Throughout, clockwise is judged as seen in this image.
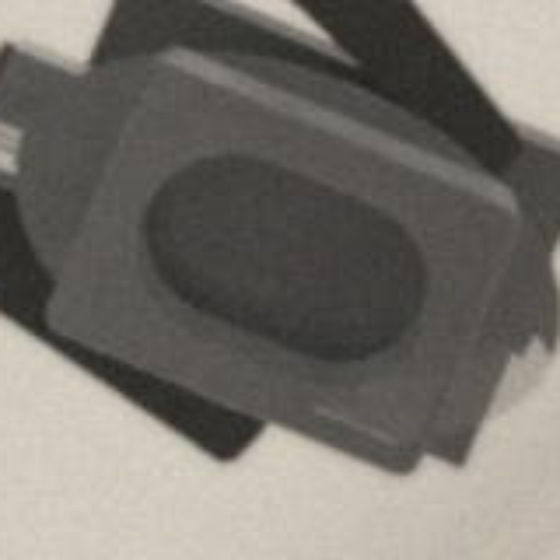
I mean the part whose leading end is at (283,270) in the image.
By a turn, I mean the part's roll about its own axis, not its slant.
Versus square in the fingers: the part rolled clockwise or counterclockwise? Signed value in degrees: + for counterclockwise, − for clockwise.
20
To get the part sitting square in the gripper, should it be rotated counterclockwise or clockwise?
clockwise
